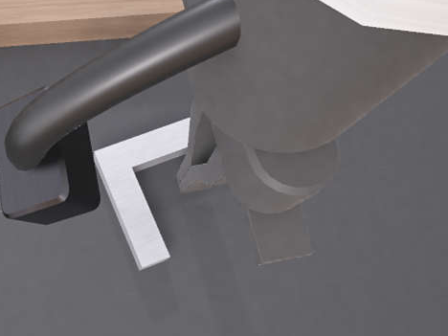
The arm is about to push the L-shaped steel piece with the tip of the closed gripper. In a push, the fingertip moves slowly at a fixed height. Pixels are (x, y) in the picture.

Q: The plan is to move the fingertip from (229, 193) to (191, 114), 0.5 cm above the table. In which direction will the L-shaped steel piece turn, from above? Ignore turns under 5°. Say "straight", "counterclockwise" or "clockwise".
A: counterclockwise
